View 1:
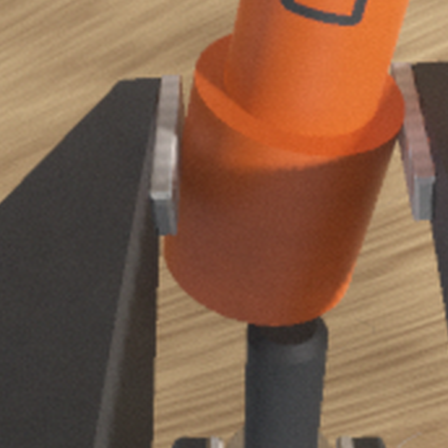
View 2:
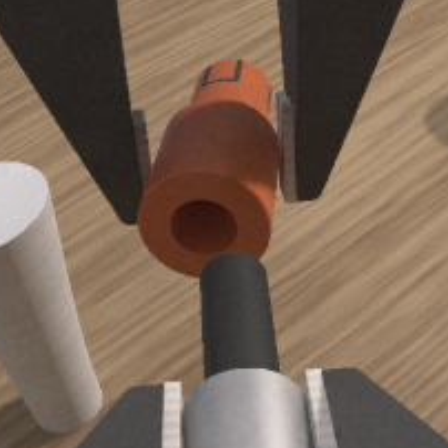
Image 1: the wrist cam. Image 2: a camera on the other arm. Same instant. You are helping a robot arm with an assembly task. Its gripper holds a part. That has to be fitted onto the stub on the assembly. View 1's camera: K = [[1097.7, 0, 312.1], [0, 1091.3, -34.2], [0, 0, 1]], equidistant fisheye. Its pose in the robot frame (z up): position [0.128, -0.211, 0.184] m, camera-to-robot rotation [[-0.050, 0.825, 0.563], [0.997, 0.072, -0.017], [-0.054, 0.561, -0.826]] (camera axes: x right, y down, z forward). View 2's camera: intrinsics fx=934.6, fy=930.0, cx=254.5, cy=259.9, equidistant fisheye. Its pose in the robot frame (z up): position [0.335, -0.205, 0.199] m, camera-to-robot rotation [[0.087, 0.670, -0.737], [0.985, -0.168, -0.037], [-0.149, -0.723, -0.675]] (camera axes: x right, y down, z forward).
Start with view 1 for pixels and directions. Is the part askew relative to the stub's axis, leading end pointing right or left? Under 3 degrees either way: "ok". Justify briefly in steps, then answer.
Leading end at [257, 256]
30 mm back along its center line: [314, 36]
If it were straight, that would be at [265, 31]
The difference has a component of 49.0 px right
At about 10.44 px/mm, that's 49.0 / 10.44 = 4.7 mm
Its tail end leans asin(4.7 / 30) = 9° that way, so its leading end points left
Answer: Left

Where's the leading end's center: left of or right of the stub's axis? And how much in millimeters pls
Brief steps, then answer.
Leading end at [257, 256], stub at [288, 324]
Gap along the axis ≈ 11.9 mm
Pushed straight on, it lands at [254, 327]
Its miss has a component of 33.1 px left
Scale that way ≈ 8.44 px/mm
Offset = 33.1 / 8.44 = 3.9 mm
Answer: Left, 3.9 mm

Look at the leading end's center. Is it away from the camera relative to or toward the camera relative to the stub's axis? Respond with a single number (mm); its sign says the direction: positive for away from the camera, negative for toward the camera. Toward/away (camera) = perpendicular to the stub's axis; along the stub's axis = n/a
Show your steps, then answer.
View 1: leading end at [257, 256], stub at [288, 324]
View 2: leading end at [203, 227], stub at [233, 273]
Let g be the gap along the axis, d the offset away from view 1's camera, and s the offset to the right in view 1
s ≈ -3.9 mm
In view 1 it looks 7.5 mm out along the axis: 0.67 g + 0.74 d + 0.02 s = 7.5
In view 2 it looks 7.6 mm out along the axis: 0.61 g - 0.79 d + 0.05 s = 7.6
Solving: g = 12.0 mm, d = -0.6 mm
Answer: -0.6

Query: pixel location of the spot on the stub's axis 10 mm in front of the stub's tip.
[291, 266]

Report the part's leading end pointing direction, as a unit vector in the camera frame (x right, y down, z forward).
[-0.21, 0.86, 0.47]

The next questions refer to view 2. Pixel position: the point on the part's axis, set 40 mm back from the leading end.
[230, 108]

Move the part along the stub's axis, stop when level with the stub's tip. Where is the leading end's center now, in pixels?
[206, 273]

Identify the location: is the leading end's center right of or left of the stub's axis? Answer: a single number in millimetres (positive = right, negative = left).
-4.0

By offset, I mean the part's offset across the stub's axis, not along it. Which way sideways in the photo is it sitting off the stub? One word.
left
